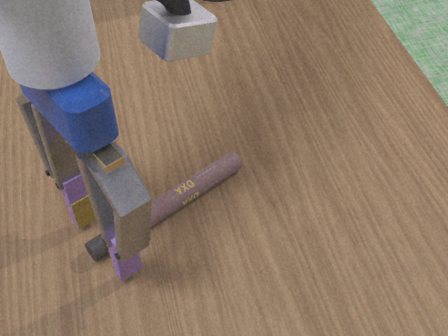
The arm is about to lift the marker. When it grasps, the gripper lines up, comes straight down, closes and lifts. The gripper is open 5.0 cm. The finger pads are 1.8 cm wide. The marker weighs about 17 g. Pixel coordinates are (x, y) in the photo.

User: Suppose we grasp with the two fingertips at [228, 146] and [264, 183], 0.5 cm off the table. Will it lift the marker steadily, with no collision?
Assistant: Yes.
